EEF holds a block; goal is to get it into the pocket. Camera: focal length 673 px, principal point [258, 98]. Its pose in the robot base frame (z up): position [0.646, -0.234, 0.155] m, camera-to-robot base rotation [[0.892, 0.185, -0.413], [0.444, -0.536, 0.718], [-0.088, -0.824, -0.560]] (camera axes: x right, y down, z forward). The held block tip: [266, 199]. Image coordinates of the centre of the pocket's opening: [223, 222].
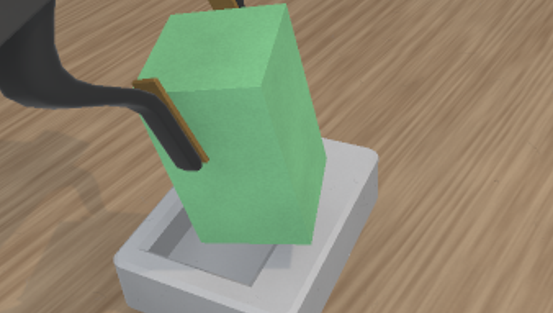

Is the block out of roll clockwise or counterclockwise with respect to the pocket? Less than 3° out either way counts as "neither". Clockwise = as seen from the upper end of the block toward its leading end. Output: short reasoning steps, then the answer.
Across its leading end, its midline runs from [215, 199] to [319, 198]
Matched to the pocket, that would run from [219, 189] to [316, 209]
So it's rolled about 13° counterclockwise
Final answer: Counterclockwise
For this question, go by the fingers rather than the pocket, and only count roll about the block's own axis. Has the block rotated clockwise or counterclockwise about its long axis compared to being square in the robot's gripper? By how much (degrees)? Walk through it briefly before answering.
Across its leading end, its midline runs from [215, 199] to [319, 198]
Square in the fingers, that would run from [219, 190] to [316, 208]
So it's rolled about 13° counterclockwise
Final answer: Counterclockwise, 13°
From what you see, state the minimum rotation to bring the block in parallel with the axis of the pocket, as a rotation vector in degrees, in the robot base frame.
[-9, 6, 0]
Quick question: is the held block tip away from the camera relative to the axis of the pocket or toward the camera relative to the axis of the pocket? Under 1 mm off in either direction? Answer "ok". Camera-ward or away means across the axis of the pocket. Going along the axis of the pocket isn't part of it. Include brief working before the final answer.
Leading end at [266, 199], pocket at [223, 222]
Gap along the axis ≈ 9.5 mm
Pushed straight in, it lands at [268, 223]
Its miss has a component of 7.9 px toward the camera
Scale that way ≈ 2.49 px/mm
Offset = 7.9 / 2.49 = 3.2 mm
Final answer: Toward
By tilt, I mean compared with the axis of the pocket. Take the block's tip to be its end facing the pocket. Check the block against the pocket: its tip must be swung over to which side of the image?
Left
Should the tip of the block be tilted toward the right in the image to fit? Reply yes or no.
no
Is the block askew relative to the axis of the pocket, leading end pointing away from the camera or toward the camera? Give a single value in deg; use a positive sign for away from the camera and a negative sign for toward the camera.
4
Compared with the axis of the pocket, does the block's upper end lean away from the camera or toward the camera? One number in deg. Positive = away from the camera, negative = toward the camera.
-4
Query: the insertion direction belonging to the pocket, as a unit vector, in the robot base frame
[0.00, 0.00, -1.00]
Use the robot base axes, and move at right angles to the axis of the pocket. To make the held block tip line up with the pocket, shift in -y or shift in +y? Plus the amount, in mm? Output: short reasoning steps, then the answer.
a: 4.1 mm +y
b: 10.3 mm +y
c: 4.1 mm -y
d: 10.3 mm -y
Move right ≈ -12.6 mm, along [0.84, 0.54, 0.00]
Move away from the camera ≈ 3.2 mm, along [-0.54, 0.84, 0.00]
y: -12.6 × 0.54 + 3.2 × 0.84 = -4.1 mm
Final answer: c
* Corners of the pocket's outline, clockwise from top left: [204, 174], [297, 200], [247, 279], [146, 245]
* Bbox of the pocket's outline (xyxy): [146, 174, 297, 279]
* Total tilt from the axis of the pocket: 11°
